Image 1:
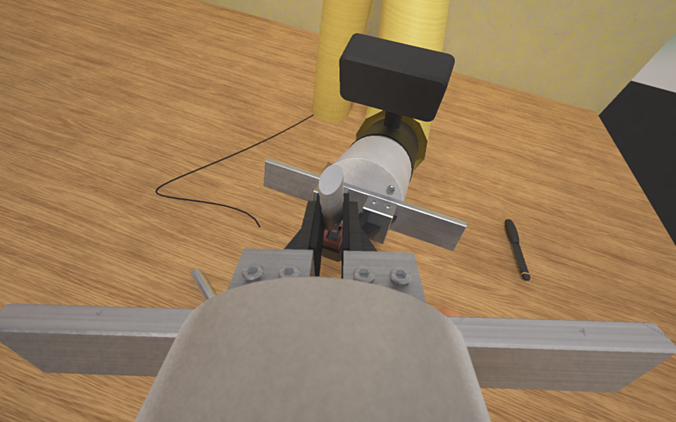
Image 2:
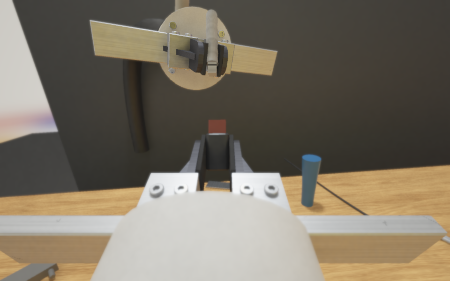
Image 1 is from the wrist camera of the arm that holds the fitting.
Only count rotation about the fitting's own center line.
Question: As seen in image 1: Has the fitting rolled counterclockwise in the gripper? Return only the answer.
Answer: no
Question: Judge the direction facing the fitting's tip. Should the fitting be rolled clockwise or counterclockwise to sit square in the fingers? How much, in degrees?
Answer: clockwise, 18°
